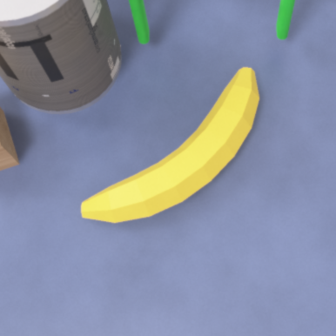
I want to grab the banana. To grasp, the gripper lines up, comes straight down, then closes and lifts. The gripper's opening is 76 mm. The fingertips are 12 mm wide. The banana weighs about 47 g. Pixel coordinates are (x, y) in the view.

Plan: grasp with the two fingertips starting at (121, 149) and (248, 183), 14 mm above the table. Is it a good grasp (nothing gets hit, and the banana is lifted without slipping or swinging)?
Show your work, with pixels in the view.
Way in: clear.
The fingers overlap it by 10 mm from their tips.
They meet a corner or a slope.
That's too steep for friction to hold.
Answer: No
